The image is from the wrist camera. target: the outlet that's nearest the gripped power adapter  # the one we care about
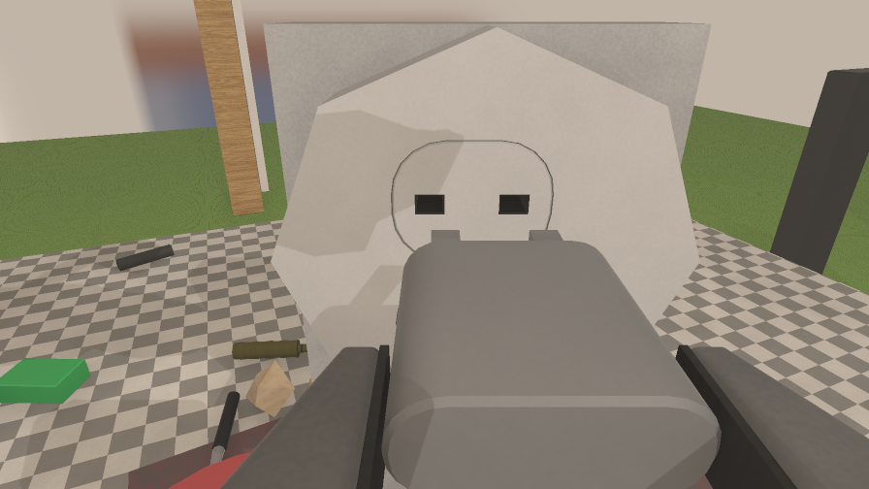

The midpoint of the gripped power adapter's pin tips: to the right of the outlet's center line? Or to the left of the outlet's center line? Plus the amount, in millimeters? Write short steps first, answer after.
Tip at [493, 237], outlet at [471, 204]
Gap along the axis ≈ 19.1 mm
Pushed straight in, it lands at [485, 207]
Its miss has a component of 12.9 px right
Scale that way ≈ 3.85 px/mm
Offset = 12.9 / 3.85 = 3.4 mm
=> Right, 3.4 mm

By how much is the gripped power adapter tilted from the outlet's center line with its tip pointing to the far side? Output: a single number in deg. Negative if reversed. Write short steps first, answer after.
If it were straight, the gripped power adapter would be seen about 25° from end-on
It's seen about 25° from end-on
Its rear end leans 25 - 25 = 0°
=> 0

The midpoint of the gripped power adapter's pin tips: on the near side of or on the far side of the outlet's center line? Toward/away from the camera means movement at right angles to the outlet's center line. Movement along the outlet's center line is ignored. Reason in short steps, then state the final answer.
Tip at [493, 237], outlet at [471, 204]
Gap along the axis ≈ 19.1 mm
Pushed straight in, it lands at [485, 207]
Its miss has a component of 5.7 px to the far side
Scale that way ≈ 3.57 px/mm
Offset = 5.7 / 3.57 = 1.6 mm
=> Far side

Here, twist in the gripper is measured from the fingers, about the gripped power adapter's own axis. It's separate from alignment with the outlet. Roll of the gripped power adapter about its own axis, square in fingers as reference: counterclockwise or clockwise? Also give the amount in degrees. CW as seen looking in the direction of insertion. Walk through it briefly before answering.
Across its tip, its midline runs from [431, 237] to [556, 237]
Square in the fingers, that would run from [431, 237] to [556, 237]
So it's rolled about 0°
=> 0 degrees
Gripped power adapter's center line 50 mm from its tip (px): [534, 390]
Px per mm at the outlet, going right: 3.8
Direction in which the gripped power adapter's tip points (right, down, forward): [0.00, -0.43, 0.91]
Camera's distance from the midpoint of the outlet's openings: 12.9 cm
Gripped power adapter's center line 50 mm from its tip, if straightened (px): [534, 390]
